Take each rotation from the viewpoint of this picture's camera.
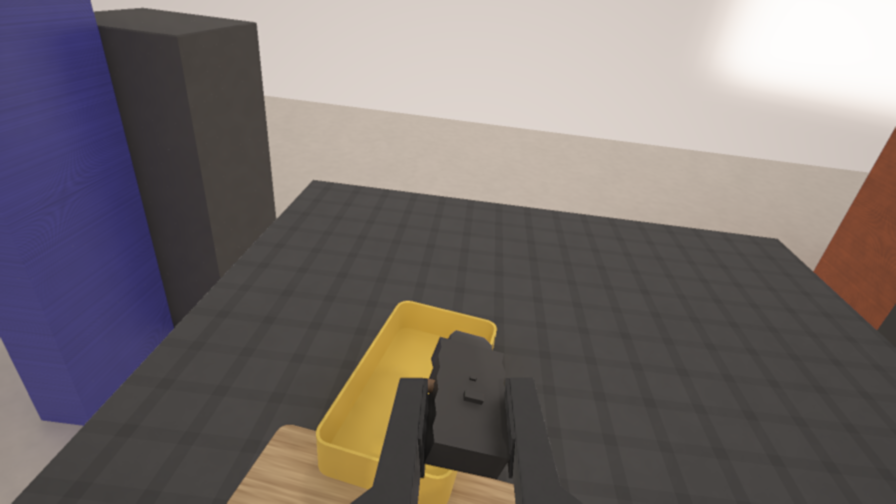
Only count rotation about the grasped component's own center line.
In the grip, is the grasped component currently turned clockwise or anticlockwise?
clockwise
